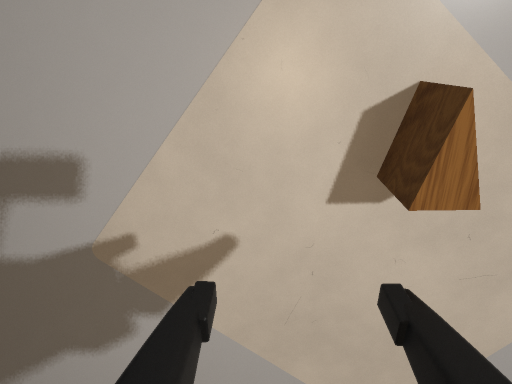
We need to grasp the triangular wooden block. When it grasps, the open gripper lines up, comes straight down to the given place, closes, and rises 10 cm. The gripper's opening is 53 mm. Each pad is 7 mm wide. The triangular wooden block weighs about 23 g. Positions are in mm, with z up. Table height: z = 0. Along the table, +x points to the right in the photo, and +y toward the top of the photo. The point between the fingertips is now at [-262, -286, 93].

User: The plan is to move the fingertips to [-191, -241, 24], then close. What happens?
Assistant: It's held firmly, and lifts cleanly.

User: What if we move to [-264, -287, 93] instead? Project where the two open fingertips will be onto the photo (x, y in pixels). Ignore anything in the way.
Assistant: [210, 293] and [371, 295]

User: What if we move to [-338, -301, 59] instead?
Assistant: [64, 261] and [178, 262]
